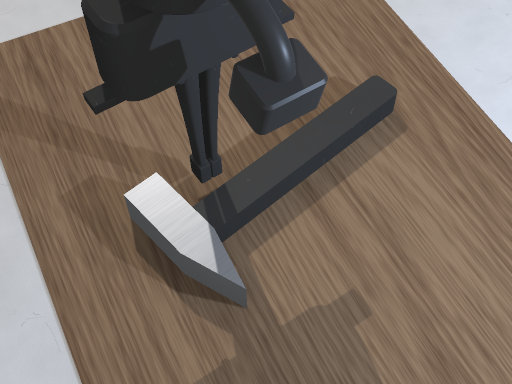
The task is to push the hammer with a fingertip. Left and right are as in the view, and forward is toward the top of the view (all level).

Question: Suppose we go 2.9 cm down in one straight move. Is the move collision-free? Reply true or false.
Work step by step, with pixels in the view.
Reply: Path of the gripper's tip: [207, 171] to [209, 196]
Height above the table: 1.4 cm to -1.5 cm
After 1.5 cm, a finger hits the table at [212, 190].
Answer: false
